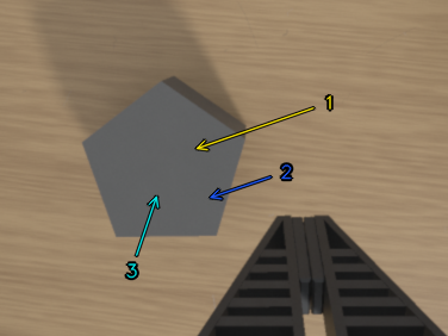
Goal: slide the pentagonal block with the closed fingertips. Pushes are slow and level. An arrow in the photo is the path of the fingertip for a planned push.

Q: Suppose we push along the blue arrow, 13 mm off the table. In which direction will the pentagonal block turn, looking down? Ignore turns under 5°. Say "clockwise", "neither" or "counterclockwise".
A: clockwise
